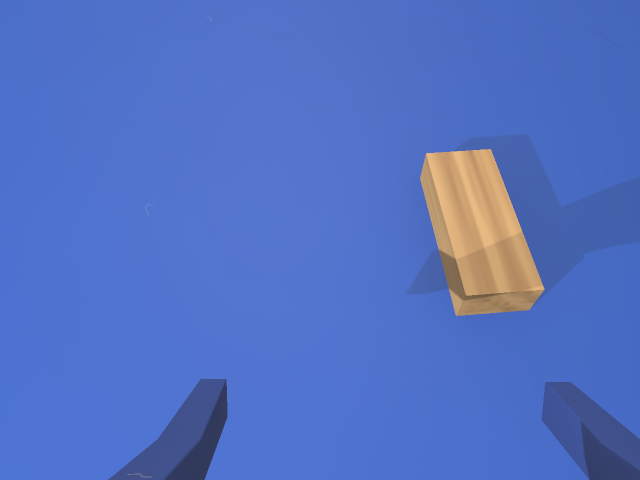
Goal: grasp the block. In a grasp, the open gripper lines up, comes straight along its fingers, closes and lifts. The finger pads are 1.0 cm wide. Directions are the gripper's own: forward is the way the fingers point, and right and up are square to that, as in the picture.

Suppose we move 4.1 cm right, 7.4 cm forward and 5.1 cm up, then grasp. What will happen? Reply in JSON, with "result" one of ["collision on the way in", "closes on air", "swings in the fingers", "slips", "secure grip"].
{"result": "closes on air"}

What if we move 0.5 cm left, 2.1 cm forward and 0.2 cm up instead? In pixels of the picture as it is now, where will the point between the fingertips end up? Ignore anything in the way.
(357, 354)

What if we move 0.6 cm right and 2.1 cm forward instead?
(395, 361)

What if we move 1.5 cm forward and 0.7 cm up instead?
(378, 346)

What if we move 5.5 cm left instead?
(148, 397)

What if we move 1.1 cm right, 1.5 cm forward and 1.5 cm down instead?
(416, 425)
